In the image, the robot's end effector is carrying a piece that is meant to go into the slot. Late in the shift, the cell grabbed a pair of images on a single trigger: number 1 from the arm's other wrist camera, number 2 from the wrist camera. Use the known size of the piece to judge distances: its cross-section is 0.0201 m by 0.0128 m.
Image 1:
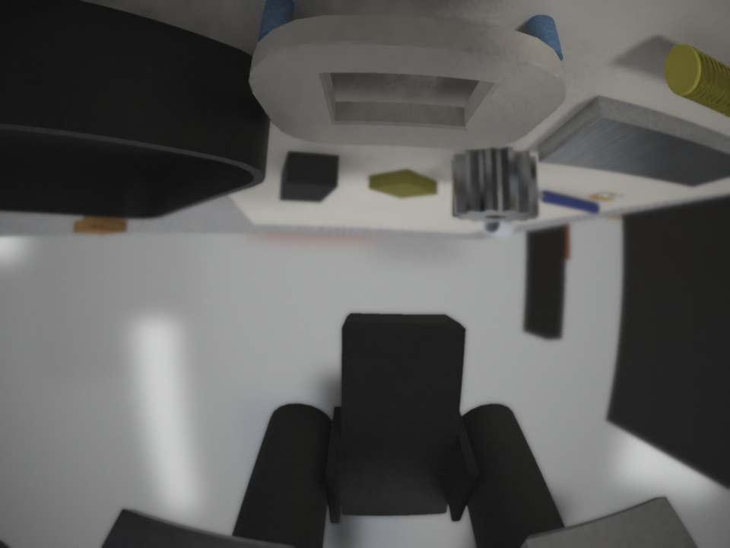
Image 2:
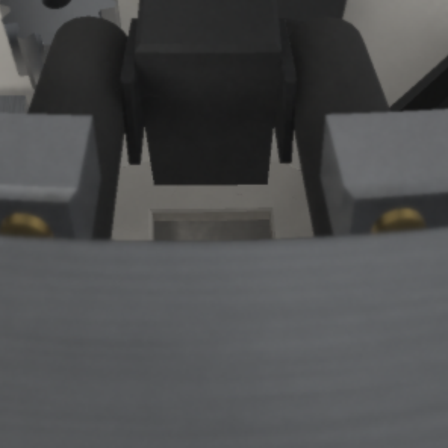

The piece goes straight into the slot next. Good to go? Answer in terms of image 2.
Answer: Yes. It's lined up and straight, so push it straight in.
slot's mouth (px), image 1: (405, 103)
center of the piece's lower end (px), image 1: (401, 317)
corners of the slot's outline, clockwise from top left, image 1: (323, 74), (496, 84), (465, 129), (334, 123)
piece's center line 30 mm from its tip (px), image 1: (394, 466)
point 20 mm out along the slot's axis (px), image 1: (405, 210)
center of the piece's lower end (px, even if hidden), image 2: (210, 157)
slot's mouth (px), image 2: (212, 250)
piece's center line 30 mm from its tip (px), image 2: (208, 53)
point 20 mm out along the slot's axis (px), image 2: (211, 211)
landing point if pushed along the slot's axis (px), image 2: (212, 243)
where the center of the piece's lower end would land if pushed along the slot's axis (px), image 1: (404, 108)
